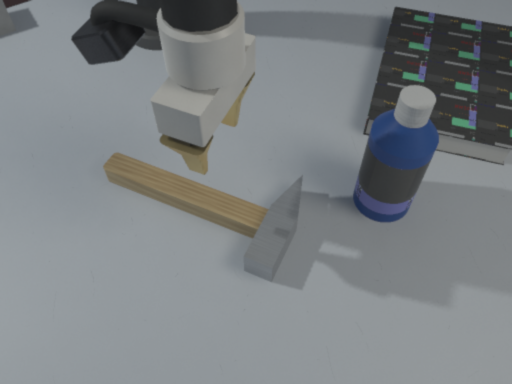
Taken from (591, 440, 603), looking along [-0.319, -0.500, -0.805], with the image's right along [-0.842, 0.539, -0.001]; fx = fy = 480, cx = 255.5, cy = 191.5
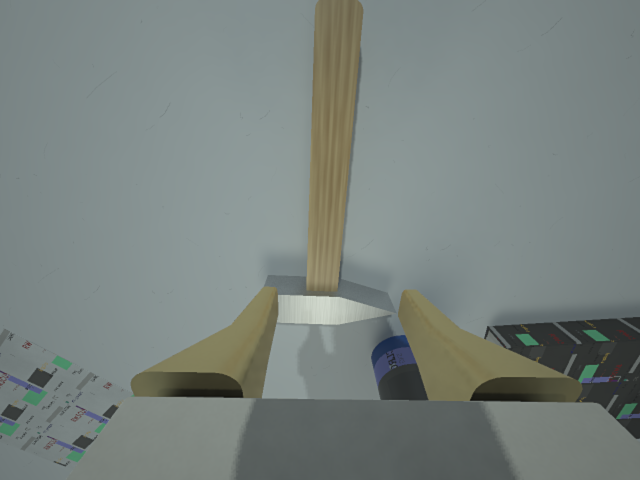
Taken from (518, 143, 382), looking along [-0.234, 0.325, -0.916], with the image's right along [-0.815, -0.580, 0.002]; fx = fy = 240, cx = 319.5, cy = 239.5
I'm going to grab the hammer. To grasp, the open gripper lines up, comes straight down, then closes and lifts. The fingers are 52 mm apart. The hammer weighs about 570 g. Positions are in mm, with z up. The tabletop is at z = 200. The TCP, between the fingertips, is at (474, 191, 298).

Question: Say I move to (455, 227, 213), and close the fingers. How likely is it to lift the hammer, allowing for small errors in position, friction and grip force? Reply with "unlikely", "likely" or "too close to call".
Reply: too close to call

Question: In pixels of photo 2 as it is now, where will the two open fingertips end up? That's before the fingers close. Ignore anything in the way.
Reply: (290, 274) and (354, 275)

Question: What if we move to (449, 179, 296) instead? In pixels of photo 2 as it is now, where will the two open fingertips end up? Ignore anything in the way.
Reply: (340, 305) and (456, 308)

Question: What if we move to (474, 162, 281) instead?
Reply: (317, 234) and (431, 237)

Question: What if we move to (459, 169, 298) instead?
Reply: (337, 283) and (463, 285)

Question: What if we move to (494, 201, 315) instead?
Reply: (206, 322) and (351, 324)

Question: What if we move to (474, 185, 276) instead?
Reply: (291, 264) and (394, 267)

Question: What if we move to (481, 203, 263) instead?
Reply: (266, 269) and (357, 271)

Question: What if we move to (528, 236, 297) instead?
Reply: (118, 308) and (237, 310)

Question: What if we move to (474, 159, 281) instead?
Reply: (322, 228) and (437, 231)
